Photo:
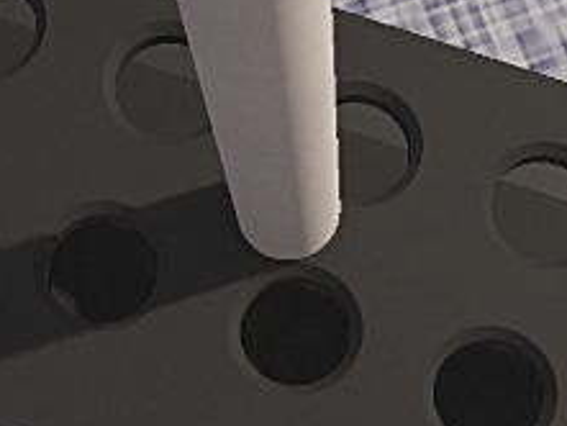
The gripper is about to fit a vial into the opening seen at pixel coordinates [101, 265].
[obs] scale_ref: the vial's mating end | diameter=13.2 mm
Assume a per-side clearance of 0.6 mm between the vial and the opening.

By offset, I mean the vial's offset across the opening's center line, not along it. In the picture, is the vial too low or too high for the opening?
It's too high in the picture.
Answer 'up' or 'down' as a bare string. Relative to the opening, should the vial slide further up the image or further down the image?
down
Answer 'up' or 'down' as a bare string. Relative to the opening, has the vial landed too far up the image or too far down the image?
up
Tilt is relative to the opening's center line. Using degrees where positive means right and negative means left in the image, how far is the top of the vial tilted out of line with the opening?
-3.8°
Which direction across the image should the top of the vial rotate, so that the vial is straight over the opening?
Right
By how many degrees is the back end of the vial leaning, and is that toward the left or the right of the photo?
3.8°, toward the left.
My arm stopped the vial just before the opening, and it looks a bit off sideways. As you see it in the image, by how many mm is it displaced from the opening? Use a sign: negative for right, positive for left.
-23.8 mm
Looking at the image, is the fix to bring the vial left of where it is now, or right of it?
The fix is to bring it left.
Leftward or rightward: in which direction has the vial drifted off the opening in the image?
Rightward
